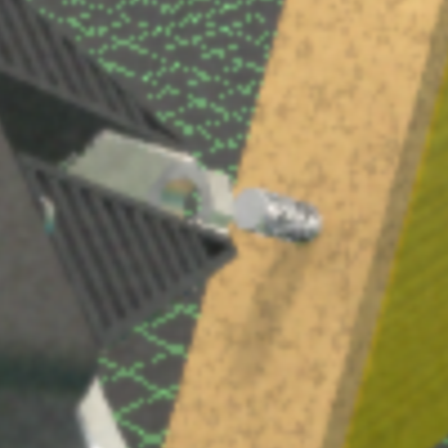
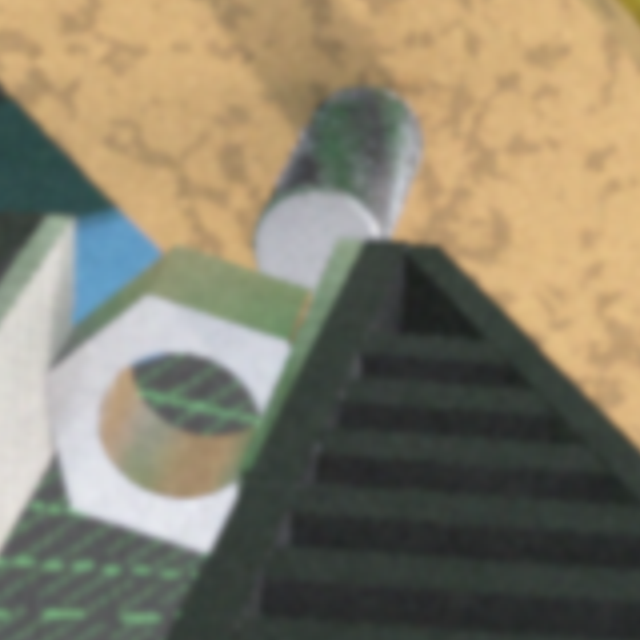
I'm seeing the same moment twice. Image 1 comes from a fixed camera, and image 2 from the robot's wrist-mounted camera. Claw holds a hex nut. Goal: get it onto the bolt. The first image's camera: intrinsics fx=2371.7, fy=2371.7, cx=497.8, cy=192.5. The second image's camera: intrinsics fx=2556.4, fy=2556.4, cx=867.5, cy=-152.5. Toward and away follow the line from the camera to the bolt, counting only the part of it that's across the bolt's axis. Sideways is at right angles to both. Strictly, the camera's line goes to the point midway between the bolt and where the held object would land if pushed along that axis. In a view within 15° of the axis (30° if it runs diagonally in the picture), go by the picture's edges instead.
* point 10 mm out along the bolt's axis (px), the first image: (205, 196)
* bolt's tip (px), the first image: (248, 208)
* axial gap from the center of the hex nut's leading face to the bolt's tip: 12 mm
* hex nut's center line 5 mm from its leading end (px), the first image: (180, 202)
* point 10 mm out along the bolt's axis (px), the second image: (272, 348)
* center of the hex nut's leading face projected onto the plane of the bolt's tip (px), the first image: (255, 222)
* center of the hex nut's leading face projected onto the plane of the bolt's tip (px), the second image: (268, 244)
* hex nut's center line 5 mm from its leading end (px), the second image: (180, 424)
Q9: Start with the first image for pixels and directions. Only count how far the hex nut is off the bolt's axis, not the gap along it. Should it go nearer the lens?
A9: No
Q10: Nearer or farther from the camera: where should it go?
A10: farther
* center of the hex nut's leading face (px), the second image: (209, 365)
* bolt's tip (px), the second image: (316, 248)
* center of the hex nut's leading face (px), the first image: (202, 208)
